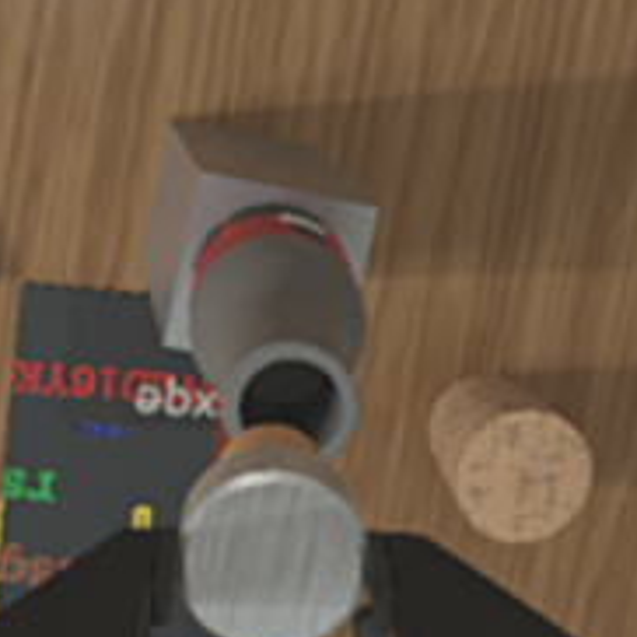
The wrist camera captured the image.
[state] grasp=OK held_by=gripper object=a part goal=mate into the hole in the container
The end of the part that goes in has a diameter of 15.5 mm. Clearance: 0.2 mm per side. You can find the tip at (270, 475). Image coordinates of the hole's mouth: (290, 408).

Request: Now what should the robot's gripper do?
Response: Move the part 3.9 mm right and 1.3 mm away from the camera. Then guide it straight in.

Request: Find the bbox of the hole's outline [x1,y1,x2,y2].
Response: [238, 358, 342, 458]

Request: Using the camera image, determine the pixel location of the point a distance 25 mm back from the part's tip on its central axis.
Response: (272, 552)

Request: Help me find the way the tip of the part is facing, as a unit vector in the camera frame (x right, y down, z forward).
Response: [0.02, -0.21, 0.98]

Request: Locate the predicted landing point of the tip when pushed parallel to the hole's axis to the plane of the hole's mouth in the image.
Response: (263, 403)
